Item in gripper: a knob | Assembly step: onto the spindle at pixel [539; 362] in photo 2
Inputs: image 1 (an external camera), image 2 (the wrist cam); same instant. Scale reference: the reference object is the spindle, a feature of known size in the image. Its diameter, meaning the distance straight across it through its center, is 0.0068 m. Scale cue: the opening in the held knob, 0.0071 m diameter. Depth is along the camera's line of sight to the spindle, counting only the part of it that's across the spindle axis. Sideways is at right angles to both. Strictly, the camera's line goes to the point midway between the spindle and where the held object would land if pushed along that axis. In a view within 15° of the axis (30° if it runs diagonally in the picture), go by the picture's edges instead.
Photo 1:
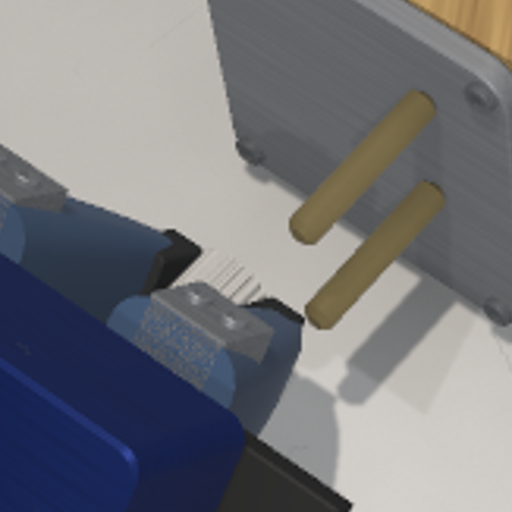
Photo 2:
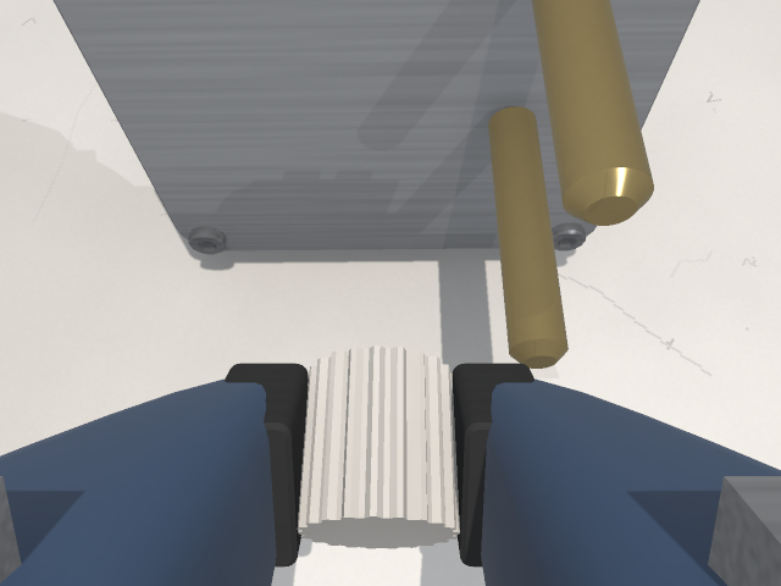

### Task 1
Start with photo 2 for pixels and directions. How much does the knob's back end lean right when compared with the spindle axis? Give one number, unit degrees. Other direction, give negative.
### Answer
0

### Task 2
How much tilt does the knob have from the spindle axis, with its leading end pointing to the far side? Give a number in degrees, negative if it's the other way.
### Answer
2
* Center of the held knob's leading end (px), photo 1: (236, 281)
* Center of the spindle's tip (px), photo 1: (313, 322)
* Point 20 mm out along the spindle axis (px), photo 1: (246, 394)
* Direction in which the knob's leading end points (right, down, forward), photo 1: [0.62, -0.70, 0.34]
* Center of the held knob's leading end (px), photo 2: (380, 377)
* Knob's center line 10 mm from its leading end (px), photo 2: (379, 462)
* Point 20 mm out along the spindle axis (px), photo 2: (561, 546)
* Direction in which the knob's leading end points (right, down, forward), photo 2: [0.01, -0.86, 0.51]
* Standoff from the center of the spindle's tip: 1.2 mm
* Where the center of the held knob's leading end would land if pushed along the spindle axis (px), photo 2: (380, 367)
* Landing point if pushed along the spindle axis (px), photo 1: (240, 276)
